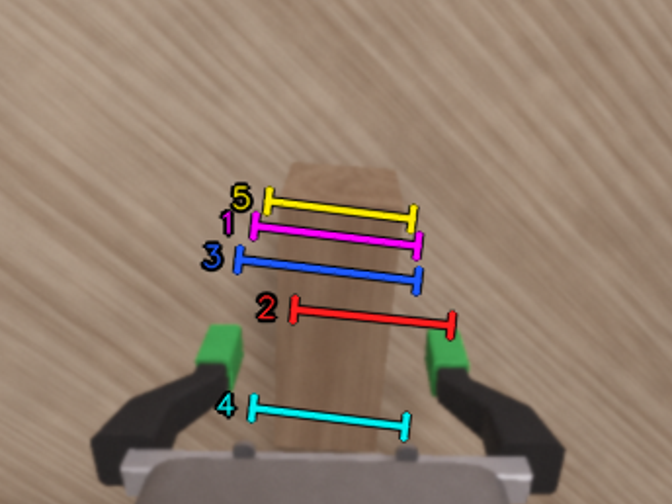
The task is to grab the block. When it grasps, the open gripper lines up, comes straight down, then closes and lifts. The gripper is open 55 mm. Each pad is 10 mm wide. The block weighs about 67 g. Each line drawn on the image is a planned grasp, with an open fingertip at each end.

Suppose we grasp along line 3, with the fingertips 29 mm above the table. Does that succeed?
Yes.
